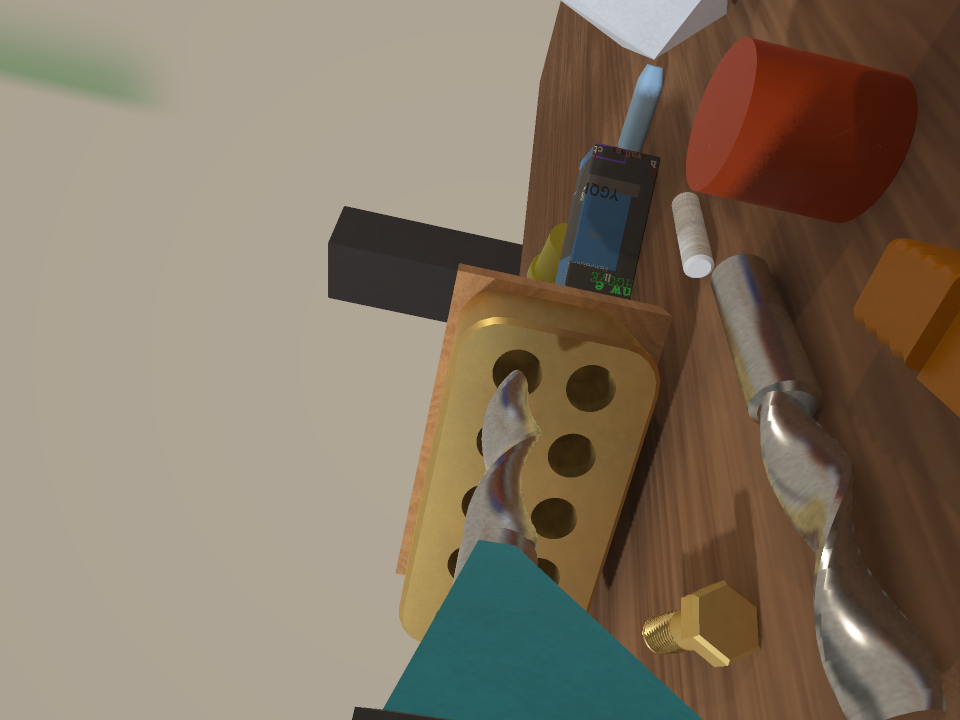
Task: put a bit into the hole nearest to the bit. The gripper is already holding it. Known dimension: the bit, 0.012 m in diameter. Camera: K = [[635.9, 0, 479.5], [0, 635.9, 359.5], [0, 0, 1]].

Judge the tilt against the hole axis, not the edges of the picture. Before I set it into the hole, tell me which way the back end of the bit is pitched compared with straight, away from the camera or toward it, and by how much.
Away from the camera by 8°
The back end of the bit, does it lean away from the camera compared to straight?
Yes
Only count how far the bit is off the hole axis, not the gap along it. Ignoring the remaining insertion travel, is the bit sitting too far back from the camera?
No.
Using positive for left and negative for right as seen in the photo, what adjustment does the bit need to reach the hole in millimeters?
-1.1 mm
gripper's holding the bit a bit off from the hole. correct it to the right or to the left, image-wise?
to the right
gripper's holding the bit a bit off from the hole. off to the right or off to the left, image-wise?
to the left
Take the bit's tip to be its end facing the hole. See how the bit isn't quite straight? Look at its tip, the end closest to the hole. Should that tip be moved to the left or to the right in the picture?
Left
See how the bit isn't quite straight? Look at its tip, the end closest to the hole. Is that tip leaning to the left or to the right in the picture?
Right
